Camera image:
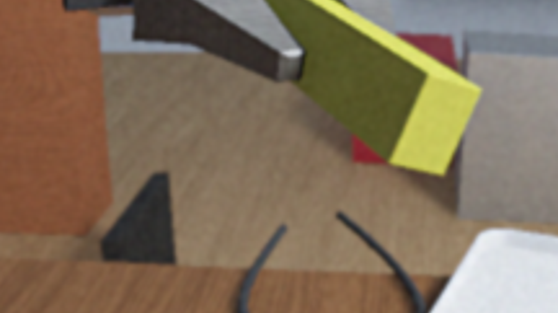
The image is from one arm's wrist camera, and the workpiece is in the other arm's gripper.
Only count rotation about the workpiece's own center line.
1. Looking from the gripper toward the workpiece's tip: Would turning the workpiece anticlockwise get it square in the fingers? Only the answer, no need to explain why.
No

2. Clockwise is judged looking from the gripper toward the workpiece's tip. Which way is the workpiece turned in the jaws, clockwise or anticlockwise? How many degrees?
21° anticlockwise

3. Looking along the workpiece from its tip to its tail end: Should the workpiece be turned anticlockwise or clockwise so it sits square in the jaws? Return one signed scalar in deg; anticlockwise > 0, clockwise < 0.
21
